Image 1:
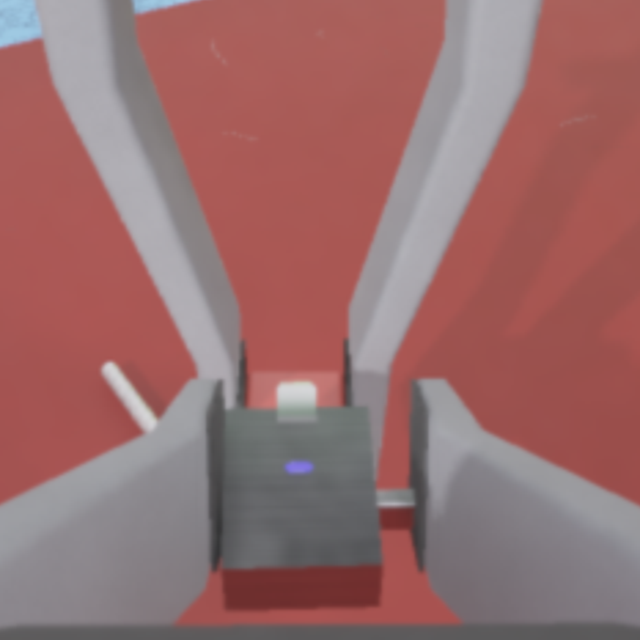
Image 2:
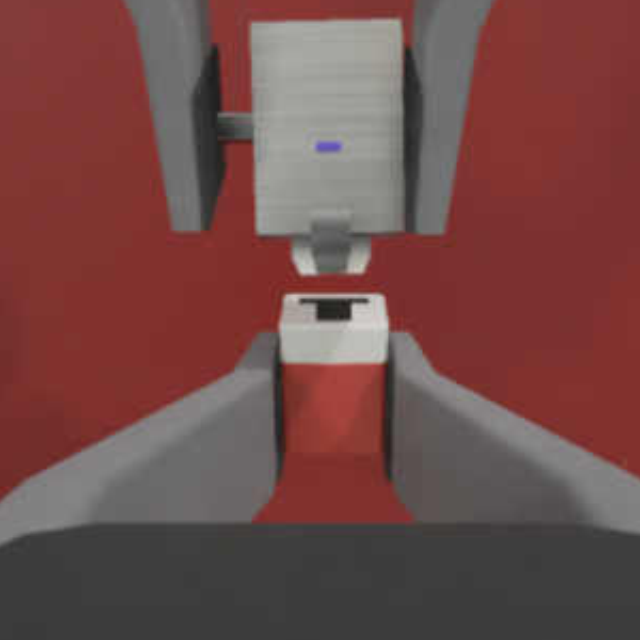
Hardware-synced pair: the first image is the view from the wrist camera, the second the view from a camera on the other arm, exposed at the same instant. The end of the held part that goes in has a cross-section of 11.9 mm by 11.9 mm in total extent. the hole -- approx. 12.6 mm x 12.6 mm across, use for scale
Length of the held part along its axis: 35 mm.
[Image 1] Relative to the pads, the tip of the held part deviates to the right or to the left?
Left
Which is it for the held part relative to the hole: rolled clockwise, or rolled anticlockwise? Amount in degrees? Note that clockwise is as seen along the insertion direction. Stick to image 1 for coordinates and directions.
0 deg
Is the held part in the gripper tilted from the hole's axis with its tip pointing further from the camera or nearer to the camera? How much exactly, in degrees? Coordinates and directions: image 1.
Nearer, 19 deg
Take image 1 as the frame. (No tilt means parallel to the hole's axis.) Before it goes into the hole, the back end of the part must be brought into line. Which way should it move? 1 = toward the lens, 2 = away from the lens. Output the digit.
1
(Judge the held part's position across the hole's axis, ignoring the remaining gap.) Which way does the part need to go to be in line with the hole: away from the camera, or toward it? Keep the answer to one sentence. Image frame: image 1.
It needs to go away from the camera.
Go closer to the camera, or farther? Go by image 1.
Farther.
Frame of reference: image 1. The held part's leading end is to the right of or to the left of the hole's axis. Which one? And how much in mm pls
0 mm
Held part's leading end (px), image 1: (296, 404)
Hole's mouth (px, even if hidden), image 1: (295, 478)
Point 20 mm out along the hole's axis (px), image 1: (295, 542)
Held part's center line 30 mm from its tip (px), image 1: (301, 560)
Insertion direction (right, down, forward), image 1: [-0.03, -0.48, 0.88]
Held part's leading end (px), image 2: (331, 273)
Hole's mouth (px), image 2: (333, 308)
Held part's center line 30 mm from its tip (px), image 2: (326, 65)
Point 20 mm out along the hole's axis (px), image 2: (333, 194)
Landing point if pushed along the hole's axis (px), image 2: (331, 350)
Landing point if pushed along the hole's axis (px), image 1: (296, 370)
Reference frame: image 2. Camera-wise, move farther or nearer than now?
Farther
